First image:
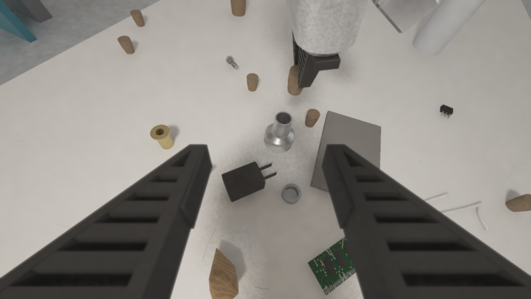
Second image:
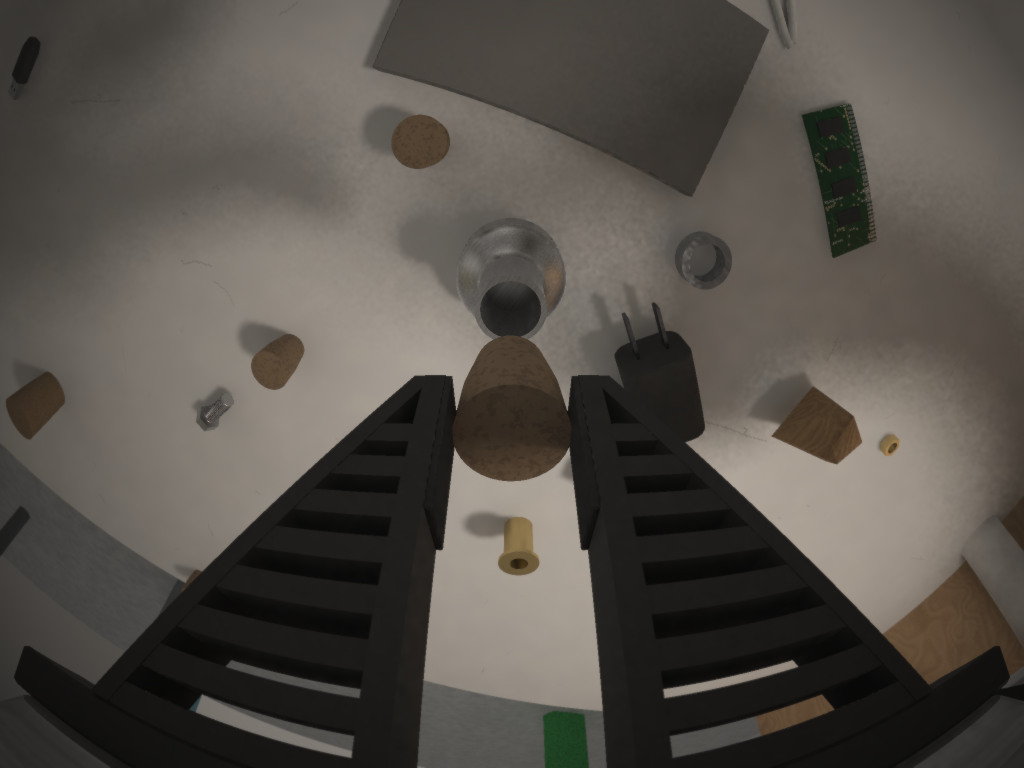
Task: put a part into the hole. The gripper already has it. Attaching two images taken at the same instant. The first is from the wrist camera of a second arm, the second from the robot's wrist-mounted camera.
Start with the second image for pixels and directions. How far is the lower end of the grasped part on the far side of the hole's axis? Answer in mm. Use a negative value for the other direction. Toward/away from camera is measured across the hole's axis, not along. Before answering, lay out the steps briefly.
The second image: leading end at (510, 367), hole at (510, 310)
The first image: leading end at (294, 90), hole at (283, 118)
Let g be the gap along the axis, d the offset away from the second image's camera, and s the offset to the right in the second image
s ≈ 0.0 mm
In the second image it looks 11.3 mm out along the axis: 0.35 g + 0.94 d = 11.3
In the first image it looks 28.9 mm out along the axis: 0.65 g - 0.21 d - 0.73 s = 28.9
Solving: g = 43.2 mm, d = -4.0 mm
Answer: -4.0
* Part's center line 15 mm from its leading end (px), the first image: (297, 78)
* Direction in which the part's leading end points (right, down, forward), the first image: [-0.10, 0.50, 0.86]
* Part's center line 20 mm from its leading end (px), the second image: (511, 425)
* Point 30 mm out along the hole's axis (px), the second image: (510, 355)
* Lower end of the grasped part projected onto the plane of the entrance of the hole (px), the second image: (510, 297)
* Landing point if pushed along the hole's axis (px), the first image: (286, 118)
